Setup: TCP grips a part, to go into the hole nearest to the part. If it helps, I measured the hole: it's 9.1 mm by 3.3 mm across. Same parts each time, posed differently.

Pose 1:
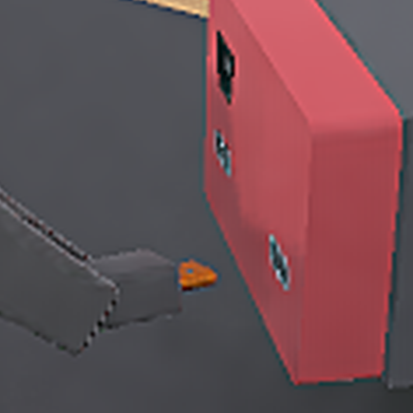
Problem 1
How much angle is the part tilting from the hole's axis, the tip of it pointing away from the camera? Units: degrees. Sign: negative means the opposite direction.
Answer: 14.6
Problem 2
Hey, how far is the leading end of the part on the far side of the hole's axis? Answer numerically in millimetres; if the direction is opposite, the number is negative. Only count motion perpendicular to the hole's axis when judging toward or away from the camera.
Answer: 1.3
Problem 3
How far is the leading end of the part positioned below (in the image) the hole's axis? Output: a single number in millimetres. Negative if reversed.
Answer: 0.4
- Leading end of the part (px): (203, 272)
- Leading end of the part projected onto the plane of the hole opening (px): (277, 265)

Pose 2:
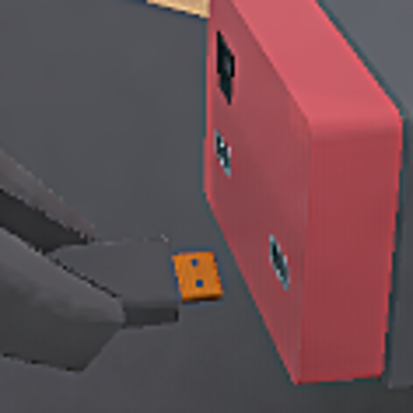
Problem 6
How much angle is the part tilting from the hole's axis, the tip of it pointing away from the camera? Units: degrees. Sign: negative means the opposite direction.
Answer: 0.0
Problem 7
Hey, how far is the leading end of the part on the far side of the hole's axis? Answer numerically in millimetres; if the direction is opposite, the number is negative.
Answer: -1.5
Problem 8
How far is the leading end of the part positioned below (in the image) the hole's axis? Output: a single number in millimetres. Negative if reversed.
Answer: 1.0
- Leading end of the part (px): (217, 275)
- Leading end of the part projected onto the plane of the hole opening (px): (282, 268)
